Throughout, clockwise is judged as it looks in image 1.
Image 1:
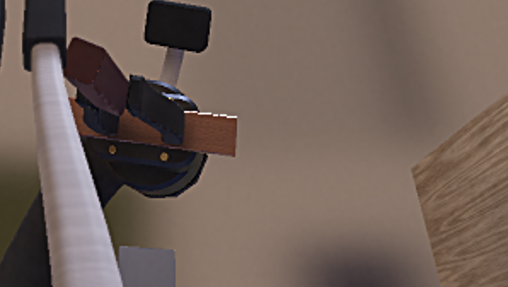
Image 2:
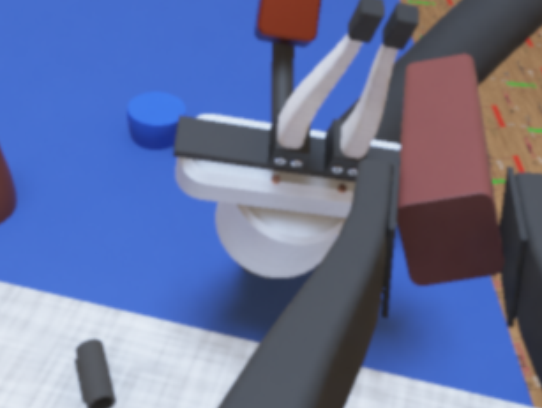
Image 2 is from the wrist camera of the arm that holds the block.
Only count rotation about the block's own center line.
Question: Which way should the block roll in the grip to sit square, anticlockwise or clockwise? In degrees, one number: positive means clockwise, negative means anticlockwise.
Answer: -15.5
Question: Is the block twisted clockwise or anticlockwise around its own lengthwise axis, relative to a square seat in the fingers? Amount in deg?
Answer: Clockwise, 15.5 deg
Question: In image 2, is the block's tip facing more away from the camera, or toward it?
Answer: Away
